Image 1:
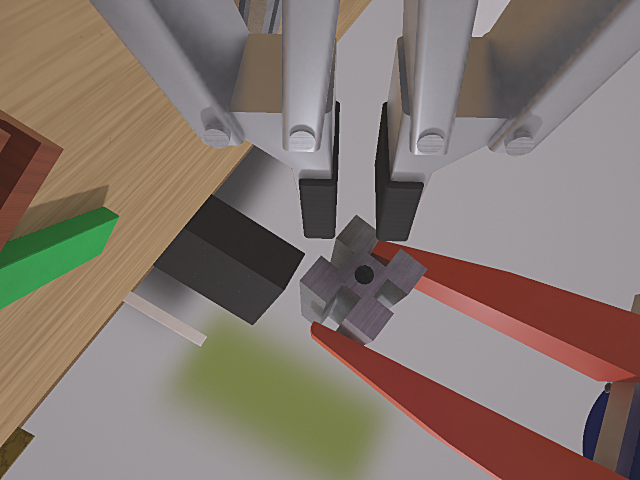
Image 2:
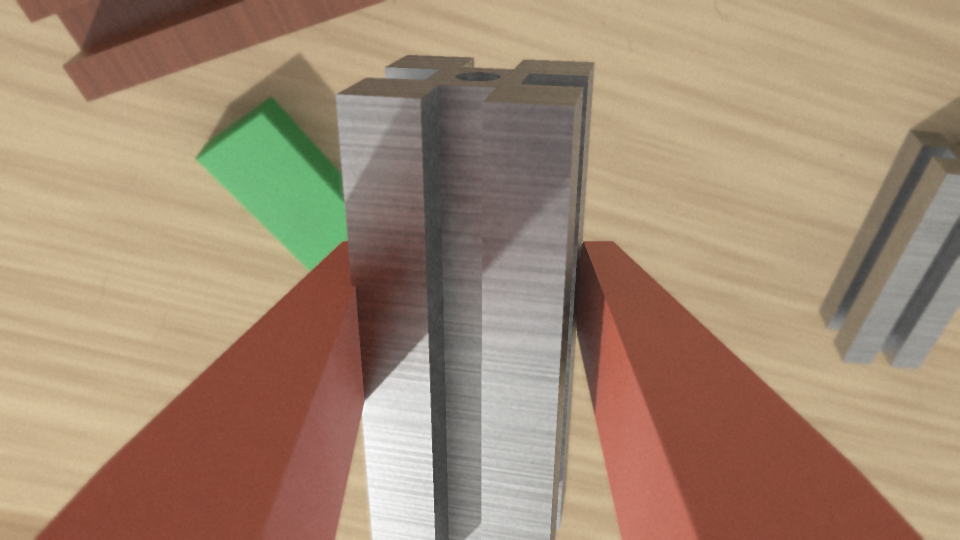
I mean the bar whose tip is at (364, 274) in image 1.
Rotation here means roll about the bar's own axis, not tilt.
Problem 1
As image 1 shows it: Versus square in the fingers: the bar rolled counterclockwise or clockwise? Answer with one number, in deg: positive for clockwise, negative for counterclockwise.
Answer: 12.6

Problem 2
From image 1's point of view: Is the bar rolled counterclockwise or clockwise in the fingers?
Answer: Clockwise
